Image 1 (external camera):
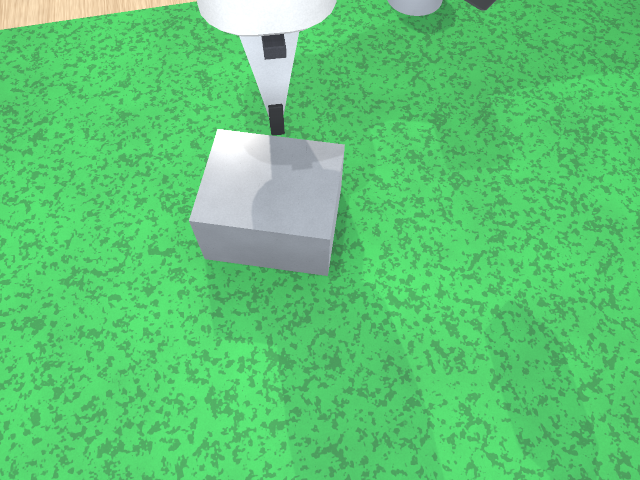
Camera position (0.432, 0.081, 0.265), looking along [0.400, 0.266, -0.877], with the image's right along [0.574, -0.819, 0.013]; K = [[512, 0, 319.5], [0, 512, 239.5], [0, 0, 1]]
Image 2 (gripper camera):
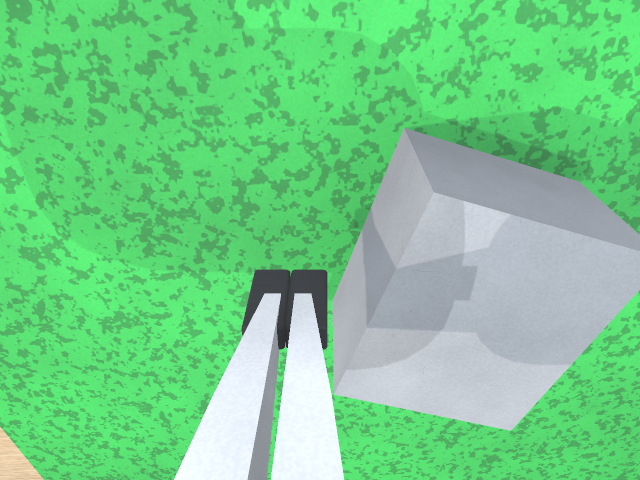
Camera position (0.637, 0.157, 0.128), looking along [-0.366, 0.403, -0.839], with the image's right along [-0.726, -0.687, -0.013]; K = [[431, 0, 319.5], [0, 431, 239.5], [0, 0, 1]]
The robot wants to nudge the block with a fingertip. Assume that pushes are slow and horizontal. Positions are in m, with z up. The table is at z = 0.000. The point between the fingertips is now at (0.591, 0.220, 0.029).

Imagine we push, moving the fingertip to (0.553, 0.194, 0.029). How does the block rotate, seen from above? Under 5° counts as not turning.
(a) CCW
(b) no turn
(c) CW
b

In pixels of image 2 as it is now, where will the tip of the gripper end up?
(446, 299)

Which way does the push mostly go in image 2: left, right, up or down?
right

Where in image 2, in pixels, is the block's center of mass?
(459, 285)
